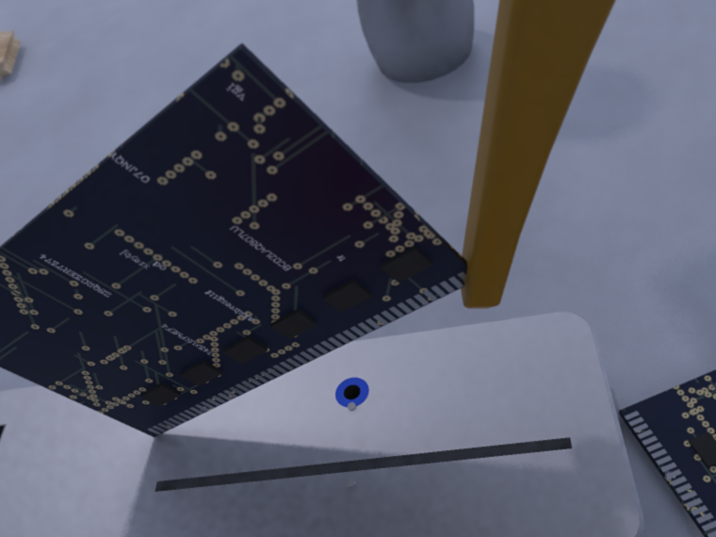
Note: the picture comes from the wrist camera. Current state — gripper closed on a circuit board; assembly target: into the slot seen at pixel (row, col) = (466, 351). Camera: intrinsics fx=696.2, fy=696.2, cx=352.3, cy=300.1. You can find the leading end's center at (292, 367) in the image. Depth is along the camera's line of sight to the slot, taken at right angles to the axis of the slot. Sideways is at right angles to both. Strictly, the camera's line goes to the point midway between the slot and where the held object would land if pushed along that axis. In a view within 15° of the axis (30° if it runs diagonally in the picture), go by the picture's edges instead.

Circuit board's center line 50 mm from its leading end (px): (101, 248)
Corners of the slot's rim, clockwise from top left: (162, 480), (563, 438), (565, 449), (160, 491)
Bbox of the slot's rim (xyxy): [160, 438, 565, 491]
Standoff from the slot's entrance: 20.6 mm
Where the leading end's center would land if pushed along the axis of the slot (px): (319, 413)
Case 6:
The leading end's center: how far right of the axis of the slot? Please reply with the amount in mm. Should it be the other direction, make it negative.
-0.5
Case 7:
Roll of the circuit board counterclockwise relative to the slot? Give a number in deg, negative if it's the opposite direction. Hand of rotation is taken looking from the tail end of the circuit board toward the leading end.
0.7
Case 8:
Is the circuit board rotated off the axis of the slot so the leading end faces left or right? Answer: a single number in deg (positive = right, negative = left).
22.5
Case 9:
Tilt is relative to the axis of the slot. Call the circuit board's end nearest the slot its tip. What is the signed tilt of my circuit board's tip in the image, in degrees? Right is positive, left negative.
22.5°
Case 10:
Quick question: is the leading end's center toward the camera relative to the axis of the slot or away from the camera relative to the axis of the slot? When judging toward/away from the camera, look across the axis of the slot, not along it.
Away
